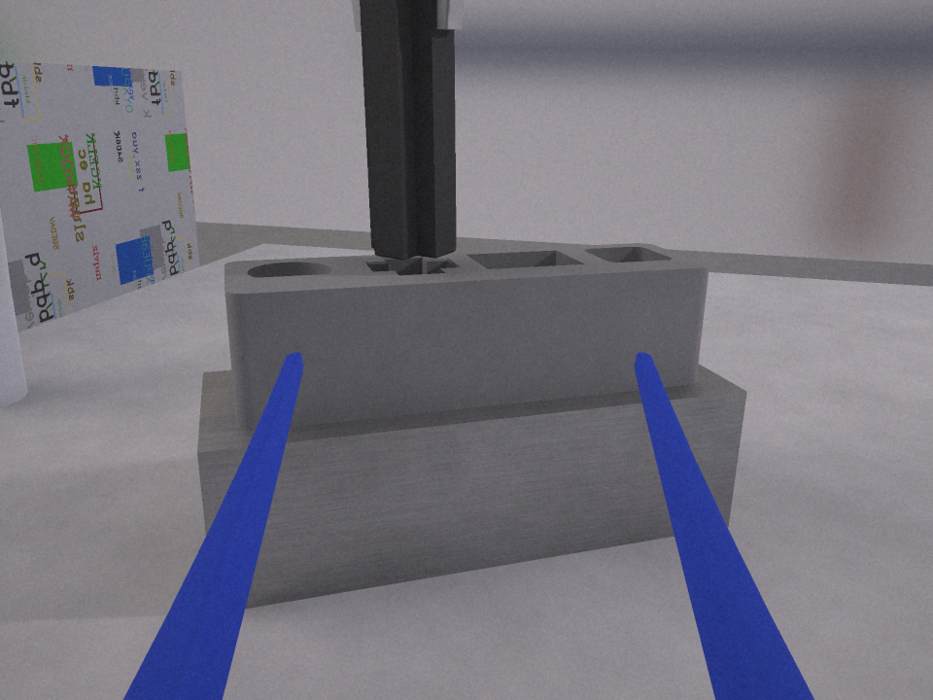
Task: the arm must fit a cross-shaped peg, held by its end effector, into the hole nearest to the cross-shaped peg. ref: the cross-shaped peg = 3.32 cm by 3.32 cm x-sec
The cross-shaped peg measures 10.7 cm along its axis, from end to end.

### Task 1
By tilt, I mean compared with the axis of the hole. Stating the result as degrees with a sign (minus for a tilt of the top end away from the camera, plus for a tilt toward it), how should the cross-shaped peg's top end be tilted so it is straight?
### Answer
-2°

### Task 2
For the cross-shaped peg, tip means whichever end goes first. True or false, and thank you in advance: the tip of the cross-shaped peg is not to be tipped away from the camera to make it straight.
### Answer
True

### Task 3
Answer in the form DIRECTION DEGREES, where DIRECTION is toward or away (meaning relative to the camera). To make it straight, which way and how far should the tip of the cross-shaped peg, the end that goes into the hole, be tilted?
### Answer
toward 2

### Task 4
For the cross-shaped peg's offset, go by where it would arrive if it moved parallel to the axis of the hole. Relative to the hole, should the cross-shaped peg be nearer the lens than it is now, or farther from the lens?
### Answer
Farther
